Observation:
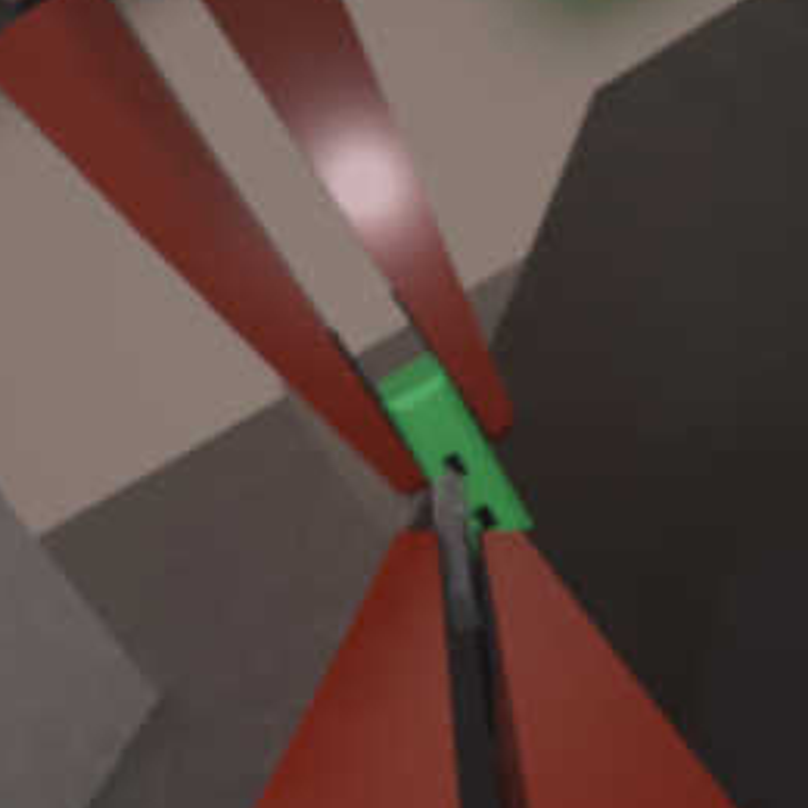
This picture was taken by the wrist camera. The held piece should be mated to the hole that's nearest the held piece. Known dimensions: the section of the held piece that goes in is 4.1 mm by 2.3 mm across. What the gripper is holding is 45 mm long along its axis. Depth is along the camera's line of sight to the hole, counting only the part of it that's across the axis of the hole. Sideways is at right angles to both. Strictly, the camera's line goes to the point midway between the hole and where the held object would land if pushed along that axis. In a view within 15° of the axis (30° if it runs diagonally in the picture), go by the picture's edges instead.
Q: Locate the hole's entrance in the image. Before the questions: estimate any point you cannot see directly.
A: [455, 466]
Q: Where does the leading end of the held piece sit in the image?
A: [449, 478]
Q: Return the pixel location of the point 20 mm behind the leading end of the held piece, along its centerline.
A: [455, 530]
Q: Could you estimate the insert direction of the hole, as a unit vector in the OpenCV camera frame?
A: [-0.06, -0.09, 0.99]
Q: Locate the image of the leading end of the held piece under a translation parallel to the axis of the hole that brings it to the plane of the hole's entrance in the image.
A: [442, 462]
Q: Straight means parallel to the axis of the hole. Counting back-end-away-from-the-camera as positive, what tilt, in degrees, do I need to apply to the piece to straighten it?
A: -6 degrees
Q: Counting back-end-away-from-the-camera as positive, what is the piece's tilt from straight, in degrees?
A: 6 degrees
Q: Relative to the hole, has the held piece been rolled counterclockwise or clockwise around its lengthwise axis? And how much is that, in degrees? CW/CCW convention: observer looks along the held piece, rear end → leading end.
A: Can't tell exactly from this view: probably between 32° clockwise and 3° counterclockwise. A closer look or another angle would help.
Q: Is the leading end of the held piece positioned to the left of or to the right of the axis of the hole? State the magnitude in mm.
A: 2 mm left
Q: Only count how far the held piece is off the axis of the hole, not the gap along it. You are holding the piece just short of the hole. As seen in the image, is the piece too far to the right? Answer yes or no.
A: No
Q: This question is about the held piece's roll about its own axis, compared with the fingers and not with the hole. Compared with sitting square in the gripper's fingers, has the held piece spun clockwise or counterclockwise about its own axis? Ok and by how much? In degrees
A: Can't tell exactly from this view: probably between 10° clockwise and 24° counterclockwise. A closer look or another angle would help.
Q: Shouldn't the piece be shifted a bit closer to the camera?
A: No
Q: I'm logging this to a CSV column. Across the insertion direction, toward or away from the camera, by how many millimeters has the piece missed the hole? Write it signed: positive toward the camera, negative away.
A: 2
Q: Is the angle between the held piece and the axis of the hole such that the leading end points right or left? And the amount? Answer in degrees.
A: 8° right
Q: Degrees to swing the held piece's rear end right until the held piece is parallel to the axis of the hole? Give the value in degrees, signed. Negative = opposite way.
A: 8
